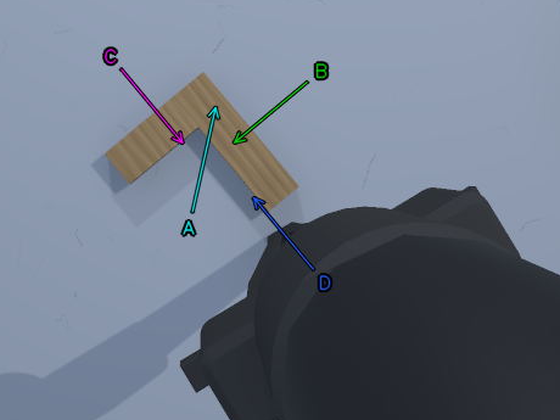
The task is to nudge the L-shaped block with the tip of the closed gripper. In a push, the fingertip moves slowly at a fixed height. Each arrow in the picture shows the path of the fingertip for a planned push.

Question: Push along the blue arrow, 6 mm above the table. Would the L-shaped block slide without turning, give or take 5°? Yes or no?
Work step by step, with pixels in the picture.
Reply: The push goes from (313, 269) to (254, 198).
In the picture, it goes mostly up.
The center of mass is at (204, 141).
The push's line passes through the center of mass.
Pushing up, through the center of mass, slides it with almost no turn.
Answer: Yes
